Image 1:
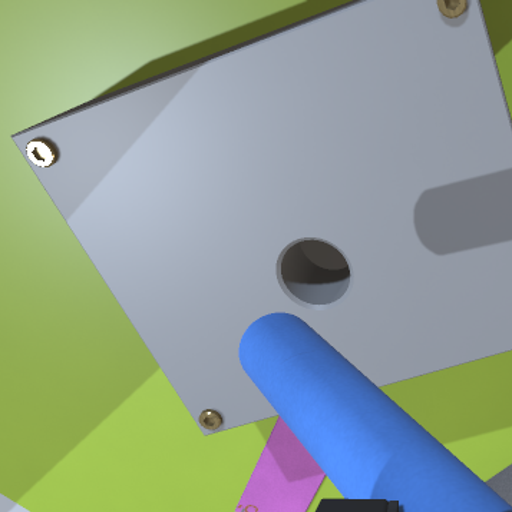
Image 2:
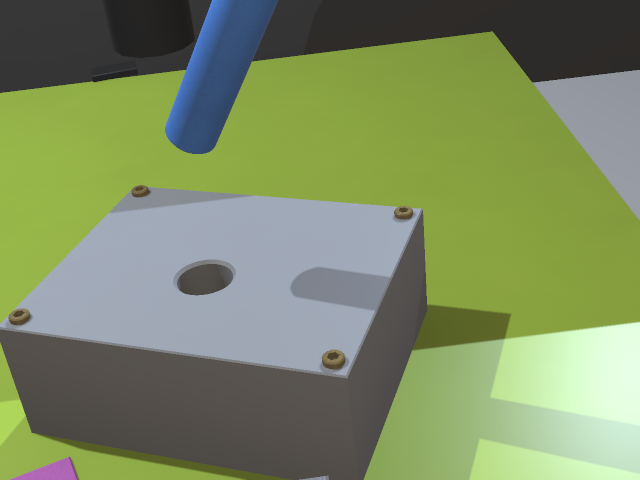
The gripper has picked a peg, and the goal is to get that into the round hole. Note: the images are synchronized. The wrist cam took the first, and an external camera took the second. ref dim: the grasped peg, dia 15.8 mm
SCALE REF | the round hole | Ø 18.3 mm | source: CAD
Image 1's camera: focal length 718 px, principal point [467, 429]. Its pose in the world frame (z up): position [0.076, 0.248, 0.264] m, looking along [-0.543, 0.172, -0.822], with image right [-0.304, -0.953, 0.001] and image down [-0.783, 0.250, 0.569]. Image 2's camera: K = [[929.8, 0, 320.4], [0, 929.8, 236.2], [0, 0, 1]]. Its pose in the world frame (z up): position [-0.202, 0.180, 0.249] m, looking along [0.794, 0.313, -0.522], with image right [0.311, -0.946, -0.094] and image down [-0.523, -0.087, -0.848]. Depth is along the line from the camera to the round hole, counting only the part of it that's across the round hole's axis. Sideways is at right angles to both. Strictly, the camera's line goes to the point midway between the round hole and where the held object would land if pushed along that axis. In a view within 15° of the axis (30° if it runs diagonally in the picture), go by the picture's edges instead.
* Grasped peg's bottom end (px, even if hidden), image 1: [275, 347]
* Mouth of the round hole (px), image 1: [314, 274]
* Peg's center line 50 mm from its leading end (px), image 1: [378, 456]
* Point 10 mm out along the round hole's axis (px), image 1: [308, 290]
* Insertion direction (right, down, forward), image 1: [0.00, -0.57, 0.82]
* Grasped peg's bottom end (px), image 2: [189, 138]
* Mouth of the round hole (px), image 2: [204, 276]
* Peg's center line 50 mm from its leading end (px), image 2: [243, 3]
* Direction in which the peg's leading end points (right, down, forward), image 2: [-0.38, 0.64, 0.67]
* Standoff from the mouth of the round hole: 47.8 mm
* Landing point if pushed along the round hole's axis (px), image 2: [214, 271]
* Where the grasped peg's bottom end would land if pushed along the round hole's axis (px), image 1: [315, 260]

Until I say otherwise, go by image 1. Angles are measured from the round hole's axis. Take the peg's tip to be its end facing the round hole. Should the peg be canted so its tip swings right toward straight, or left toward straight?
Right

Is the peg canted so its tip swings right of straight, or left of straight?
Left

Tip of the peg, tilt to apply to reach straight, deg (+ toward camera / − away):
20°

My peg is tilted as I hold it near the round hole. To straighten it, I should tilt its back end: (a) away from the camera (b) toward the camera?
a

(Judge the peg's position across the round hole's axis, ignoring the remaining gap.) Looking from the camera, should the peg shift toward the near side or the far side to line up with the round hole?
Far side

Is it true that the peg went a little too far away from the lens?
No
